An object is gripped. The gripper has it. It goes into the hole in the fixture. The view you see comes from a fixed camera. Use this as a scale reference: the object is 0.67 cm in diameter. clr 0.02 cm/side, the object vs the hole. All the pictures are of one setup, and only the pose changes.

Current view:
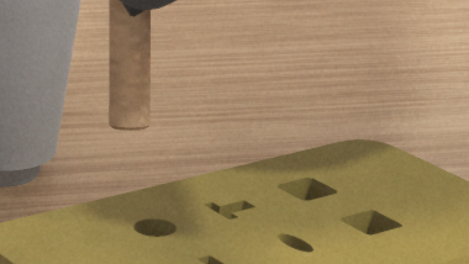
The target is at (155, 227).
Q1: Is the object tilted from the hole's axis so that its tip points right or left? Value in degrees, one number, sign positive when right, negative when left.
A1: 2

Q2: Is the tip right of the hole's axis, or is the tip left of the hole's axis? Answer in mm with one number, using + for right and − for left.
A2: -4.8

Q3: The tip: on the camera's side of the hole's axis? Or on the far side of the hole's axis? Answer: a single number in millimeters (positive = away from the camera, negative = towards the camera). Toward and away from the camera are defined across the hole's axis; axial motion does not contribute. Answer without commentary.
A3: -0.4

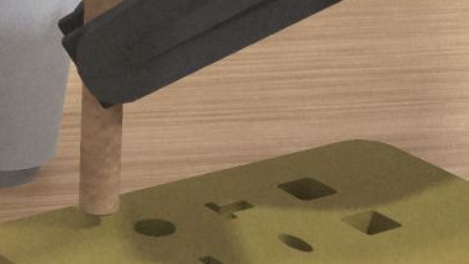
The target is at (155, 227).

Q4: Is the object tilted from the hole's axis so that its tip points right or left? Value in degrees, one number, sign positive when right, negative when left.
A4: 0

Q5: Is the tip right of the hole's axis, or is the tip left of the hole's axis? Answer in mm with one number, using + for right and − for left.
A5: -9.3

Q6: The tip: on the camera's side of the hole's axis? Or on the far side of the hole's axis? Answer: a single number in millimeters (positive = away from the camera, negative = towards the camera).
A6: -0.7

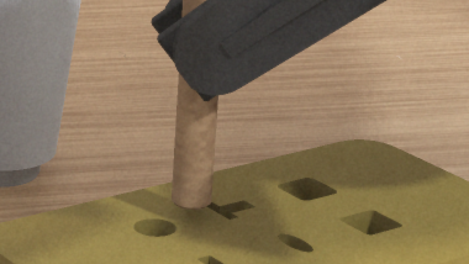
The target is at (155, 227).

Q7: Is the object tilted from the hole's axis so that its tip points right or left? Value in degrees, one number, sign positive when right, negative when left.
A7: -1

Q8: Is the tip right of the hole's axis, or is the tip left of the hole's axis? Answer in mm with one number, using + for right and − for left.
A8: 5.8

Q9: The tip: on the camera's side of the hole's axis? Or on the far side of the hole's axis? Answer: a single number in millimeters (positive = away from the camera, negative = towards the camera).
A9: 5.1

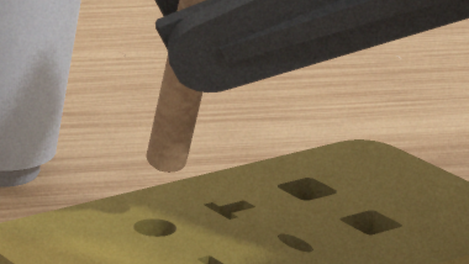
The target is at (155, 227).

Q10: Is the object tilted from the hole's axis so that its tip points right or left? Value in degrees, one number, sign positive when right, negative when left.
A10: -8

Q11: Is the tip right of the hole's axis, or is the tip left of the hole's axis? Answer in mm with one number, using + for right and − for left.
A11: 1.3

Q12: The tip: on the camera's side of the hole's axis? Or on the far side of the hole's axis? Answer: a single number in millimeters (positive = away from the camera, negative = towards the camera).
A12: 1.2
